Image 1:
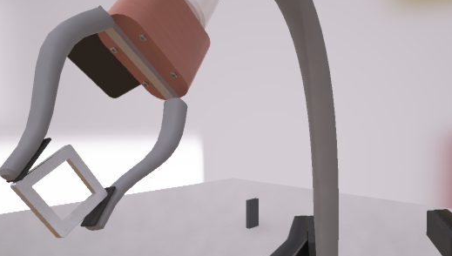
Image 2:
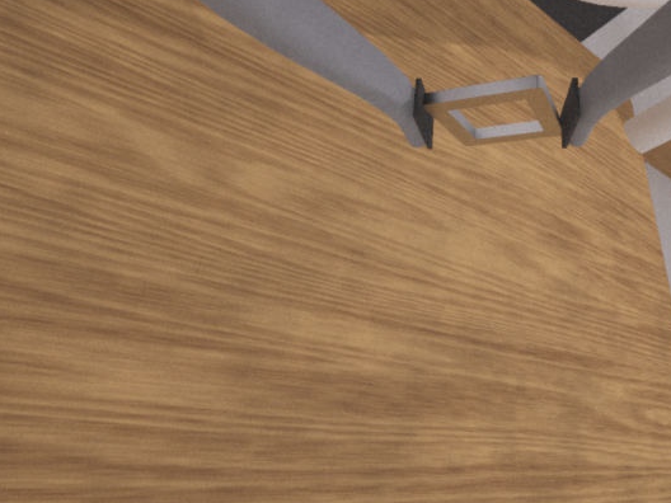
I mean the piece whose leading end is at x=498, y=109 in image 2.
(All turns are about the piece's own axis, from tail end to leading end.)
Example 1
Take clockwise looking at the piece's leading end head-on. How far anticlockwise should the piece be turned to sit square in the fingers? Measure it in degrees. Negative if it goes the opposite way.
+17
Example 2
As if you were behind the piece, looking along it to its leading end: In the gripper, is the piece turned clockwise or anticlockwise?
anticlockwise
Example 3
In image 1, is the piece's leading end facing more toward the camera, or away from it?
toward
